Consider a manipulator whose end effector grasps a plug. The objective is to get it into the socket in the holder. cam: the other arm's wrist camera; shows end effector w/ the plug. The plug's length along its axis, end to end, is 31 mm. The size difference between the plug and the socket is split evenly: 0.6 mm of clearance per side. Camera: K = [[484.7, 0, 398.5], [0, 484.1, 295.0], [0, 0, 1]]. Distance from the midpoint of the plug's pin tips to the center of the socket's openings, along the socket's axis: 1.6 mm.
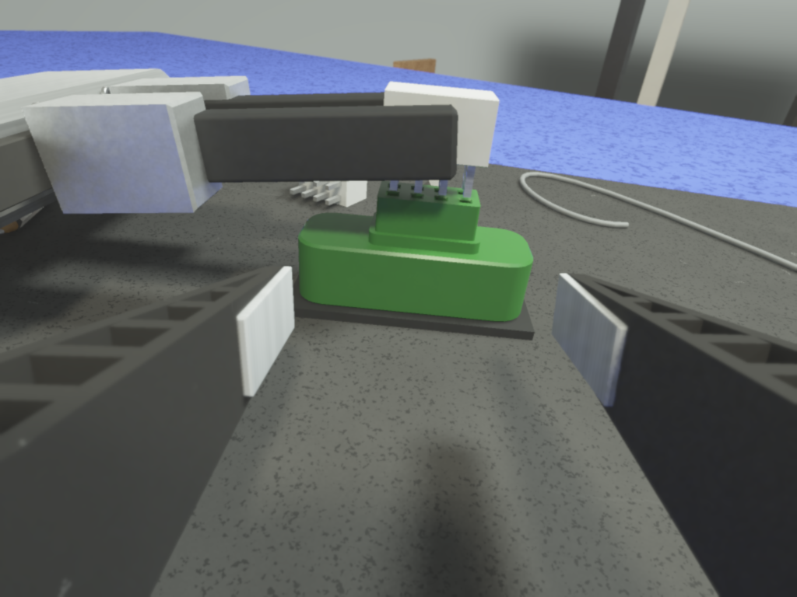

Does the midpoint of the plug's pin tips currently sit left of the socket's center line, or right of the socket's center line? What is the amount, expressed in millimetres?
Right, 0.2 mm

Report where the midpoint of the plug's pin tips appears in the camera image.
[430, 188]

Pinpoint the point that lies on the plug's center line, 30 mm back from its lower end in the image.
[441, 92]

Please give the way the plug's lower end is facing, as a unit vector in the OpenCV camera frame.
[-0.08, 0.86, 0.51]

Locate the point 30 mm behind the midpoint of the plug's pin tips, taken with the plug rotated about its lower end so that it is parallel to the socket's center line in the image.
[441, 92]

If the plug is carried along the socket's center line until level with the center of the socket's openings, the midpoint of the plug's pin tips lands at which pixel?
[429, 193]
